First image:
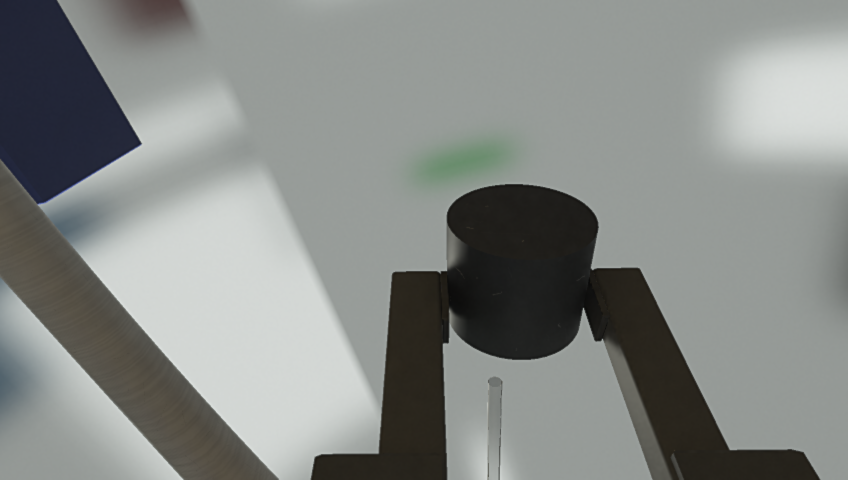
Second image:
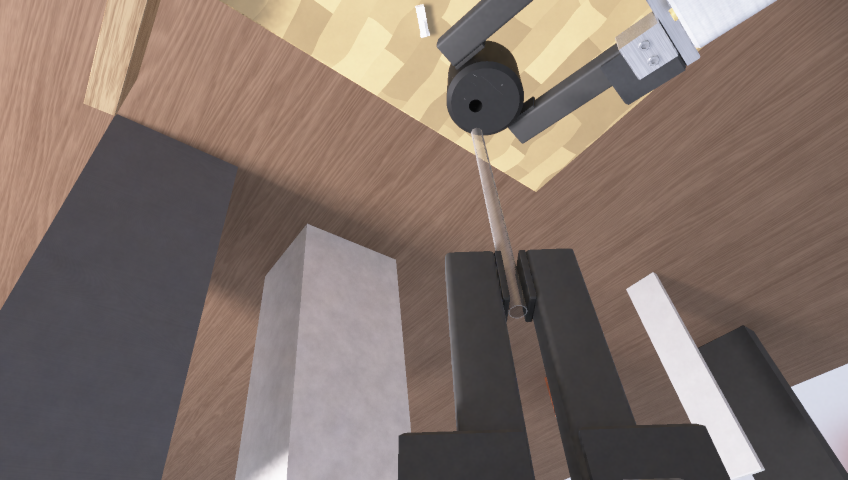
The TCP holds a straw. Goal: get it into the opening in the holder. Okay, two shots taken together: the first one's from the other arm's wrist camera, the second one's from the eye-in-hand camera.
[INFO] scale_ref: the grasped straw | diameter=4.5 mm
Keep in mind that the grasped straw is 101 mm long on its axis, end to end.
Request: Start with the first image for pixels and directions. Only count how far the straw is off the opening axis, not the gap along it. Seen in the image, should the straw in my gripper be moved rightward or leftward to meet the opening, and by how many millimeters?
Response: Rightward, 1 mm
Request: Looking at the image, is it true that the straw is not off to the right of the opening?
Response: Yes
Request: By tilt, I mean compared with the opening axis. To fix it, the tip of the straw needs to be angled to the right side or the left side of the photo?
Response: It needs to be angled to the right side.
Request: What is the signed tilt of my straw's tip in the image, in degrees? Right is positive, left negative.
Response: -2°
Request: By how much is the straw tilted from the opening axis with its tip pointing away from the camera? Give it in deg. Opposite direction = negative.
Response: 4
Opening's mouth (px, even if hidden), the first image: (504, 307)
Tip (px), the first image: (495, 381)
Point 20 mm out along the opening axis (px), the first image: (500, 357)
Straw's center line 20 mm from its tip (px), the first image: (494, 425)
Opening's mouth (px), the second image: (475, 105)
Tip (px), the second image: (476, 132)
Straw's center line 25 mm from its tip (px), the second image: (483, 161)
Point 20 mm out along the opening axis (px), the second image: (476, 125)
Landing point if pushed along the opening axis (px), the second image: (475, 102)
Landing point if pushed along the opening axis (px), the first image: (500, 309)
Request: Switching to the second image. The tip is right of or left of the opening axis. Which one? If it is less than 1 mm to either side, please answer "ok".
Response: ok
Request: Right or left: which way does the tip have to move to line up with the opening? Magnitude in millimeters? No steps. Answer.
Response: 0 mm
